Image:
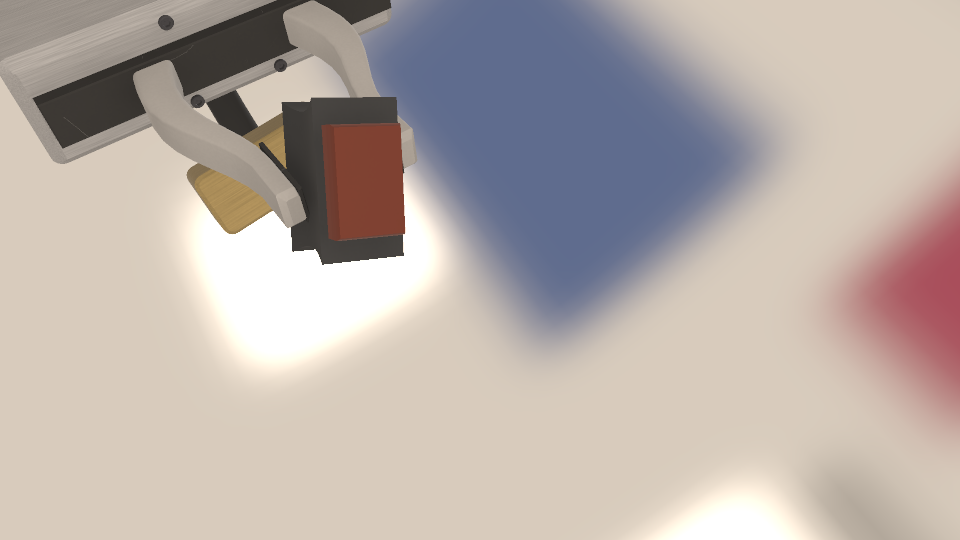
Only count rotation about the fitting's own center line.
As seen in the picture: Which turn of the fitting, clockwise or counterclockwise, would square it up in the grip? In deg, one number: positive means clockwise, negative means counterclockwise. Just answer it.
-23
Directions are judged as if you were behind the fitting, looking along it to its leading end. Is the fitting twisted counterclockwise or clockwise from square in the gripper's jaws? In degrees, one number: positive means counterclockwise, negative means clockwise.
23
